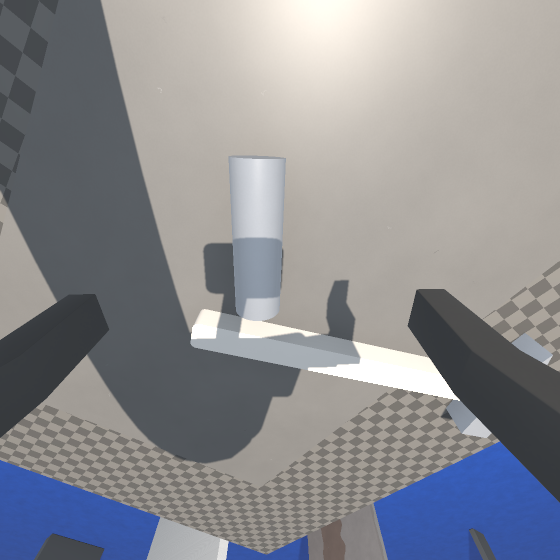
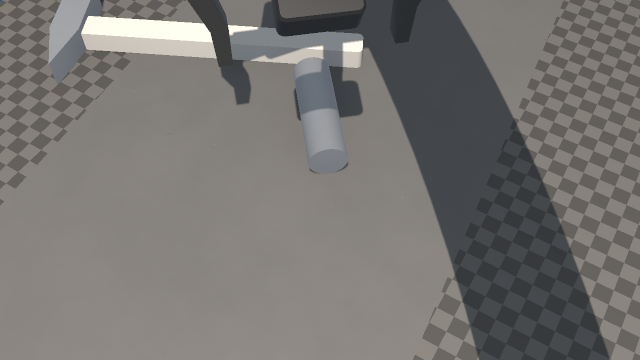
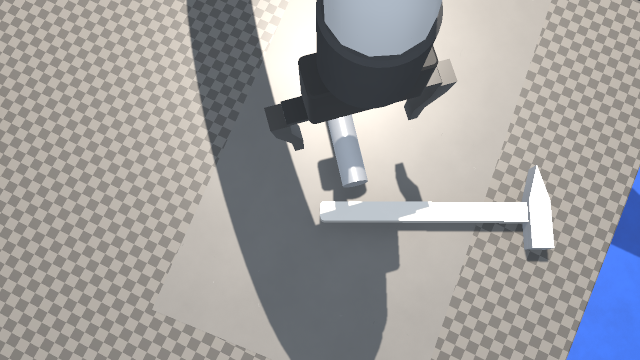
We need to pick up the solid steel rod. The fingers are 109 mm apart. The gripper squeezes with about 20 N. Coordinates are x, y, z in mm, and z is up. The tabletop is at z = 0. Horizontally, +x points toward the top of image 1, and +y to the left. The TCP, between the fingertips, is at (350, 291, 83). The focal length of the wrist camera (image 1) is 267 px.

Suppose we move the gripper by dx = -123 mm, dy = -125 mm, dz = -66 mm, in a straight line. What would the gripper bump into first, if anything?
The hammer

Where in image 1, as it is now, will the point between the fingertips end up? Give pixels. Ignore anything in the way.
(429, 395)

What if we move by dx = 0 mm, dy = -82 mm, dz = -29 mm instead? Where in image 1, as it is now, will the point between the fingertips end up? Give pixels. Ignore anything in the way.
(444, 274)

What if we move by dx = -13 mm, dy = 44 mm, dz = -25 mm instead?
(166, 303)
